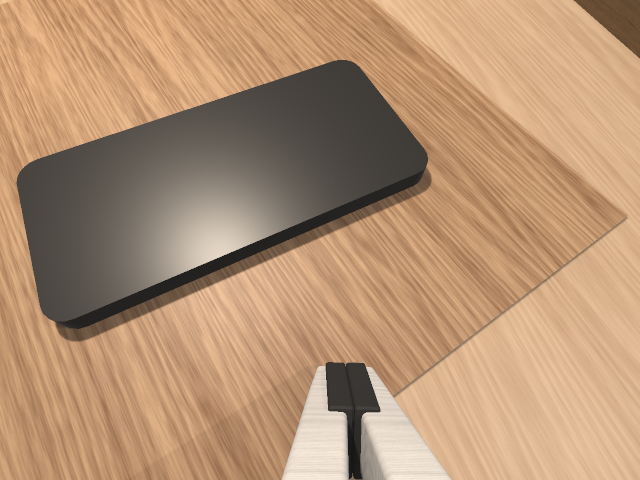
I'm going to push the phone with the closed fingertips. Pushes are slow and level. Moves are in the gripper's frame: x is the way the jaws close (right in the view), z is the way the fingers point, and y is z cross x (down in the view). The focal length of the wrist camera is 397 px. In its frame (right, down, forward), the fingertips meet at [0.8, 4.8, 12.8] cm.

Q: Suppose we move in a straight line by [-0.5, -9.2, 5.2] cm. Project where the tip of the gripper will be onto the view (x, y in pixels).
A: [330, 136]

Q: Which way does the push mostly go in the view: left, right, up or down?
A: up

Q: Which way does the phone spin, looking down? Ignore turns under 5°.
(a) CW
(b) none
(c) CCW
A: c
